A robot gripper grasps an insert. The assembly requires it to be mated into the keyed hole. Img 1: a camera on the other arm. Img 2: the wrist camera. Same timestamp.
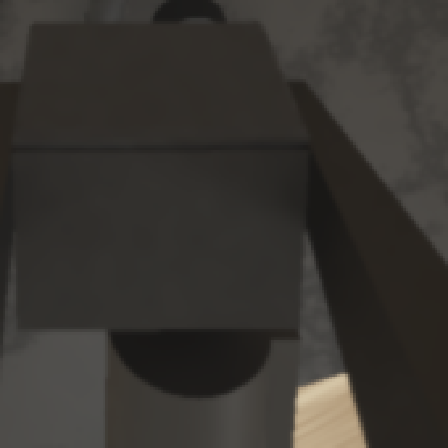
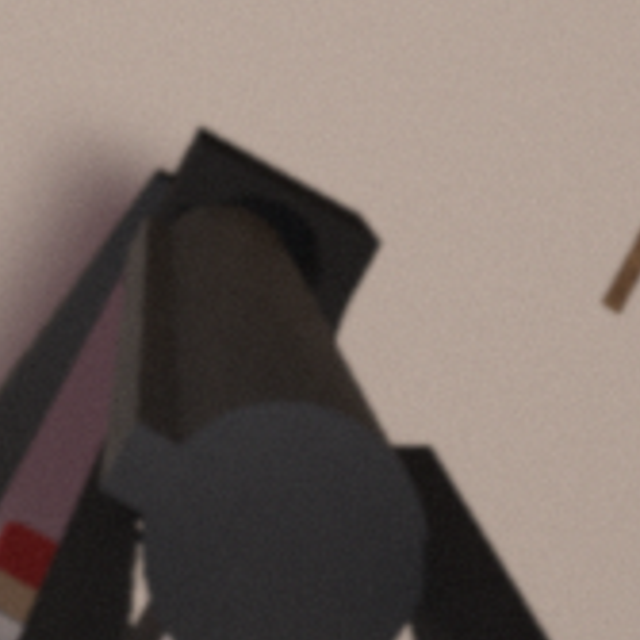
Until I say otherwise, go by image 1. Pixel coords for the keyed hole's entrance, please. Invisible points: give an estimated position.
x=151, y=246
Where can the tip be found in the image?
x=188, y=321
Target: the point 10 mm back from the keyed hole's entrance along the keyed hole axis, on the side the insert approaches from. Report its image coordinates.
x=150, y=298
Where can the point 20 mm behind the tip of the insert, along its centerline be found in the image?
x=184, y=418
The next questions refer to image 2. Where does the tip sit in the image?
x=220, y=276
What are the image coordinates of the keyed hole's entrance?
x=252, y=264
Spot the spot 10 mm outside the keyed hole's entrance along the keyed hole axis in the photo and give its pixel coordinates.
x=255, y=276
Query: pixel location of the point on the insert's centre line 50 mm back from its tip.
x=237, y=348
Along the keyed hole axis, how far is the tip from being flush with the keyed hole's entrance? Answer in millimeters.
11.7 mm
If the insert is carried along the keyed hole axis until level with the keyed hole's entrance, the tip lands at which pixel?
x=218, y=262
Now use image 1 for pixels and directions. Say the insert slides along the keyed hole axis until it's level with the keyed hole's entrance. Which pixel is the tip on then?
x=189, y=259
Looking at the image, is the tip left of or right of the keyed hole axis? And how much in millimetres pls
Right, 6.4 mm
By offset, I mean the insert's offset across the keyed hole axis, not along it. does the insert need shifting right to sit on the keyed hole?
no
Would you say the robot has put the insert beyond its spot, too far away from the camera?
No
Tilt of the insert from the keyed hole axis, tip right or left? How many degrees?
Right, 1°
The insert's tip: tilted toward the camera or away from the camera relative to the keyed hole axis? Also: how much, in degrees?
Toward, 2°
